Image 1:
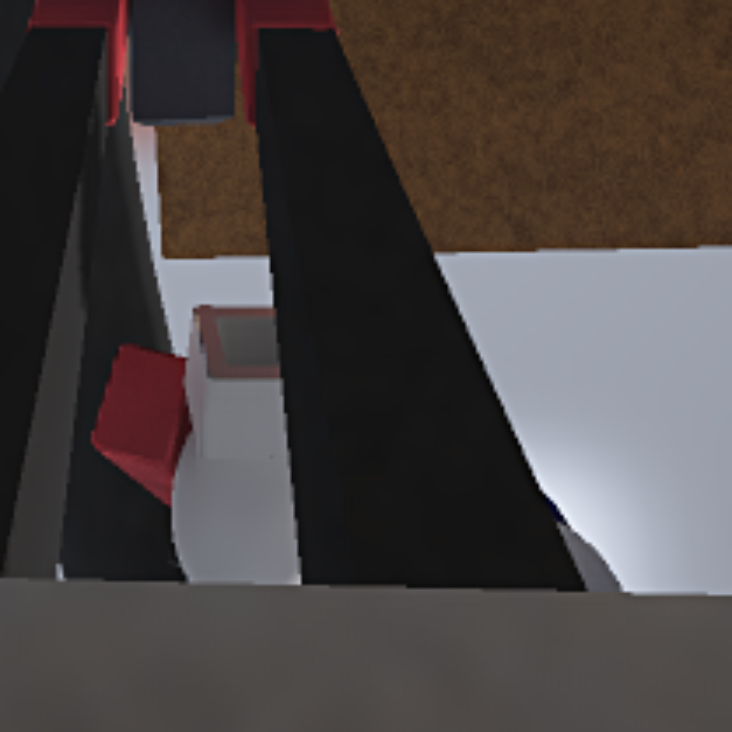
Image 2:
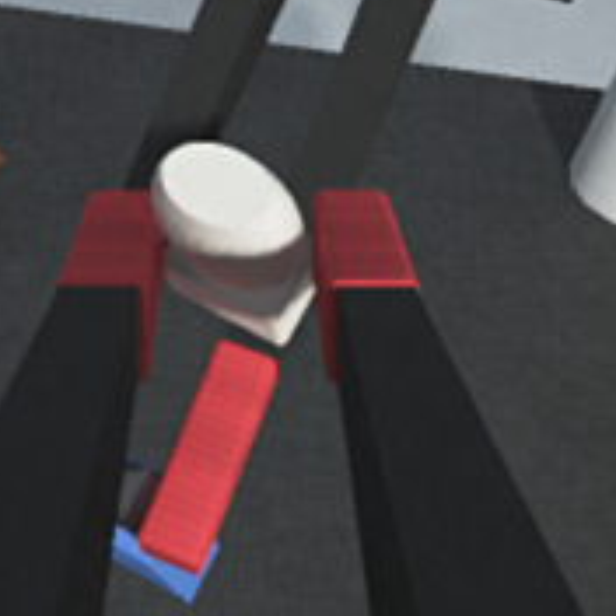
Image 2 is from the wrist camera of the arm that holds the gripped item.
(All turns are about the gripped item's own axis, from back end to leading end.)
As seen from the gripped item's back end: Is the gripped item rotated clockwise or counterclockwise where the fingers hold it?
clockwise
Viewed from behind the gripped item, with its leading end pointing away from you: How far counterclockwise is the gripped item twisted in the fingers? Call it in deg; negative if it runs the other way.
-30
